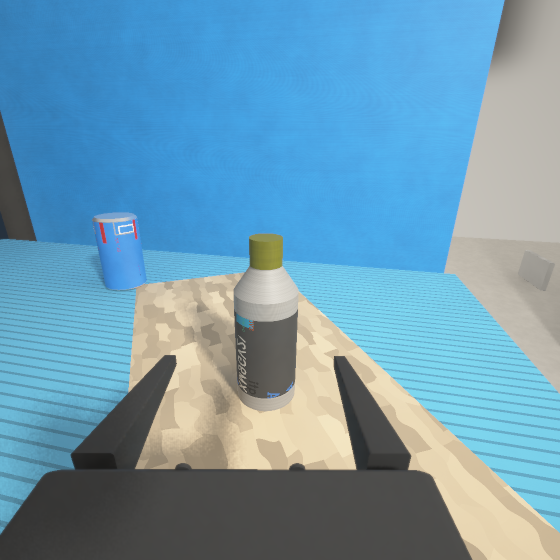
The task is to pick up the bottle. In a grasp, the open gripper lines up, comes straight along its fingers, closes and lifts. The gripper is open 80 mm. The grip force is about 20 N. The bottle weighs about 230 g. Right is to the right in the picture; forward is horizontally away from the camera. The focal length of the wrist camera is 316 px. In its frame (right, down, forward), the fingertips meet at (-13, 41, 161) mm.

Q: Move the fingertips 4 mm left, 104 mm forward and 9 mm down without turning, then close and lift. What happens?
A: It slips out of the fingers as they lift.

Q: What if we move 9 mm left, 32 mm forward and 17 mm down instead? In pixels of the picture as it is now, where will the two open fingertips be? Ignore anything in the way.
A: (181, 350) and (309, 351)

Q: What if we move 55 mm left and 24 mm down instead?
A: (77, 395) and (227, 395)

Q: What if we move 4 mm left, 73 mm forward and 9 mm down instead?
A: (202, 308) and (311, 309)

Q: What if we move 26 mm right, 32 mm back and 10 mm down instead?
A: (216, 425) and (403, 425)
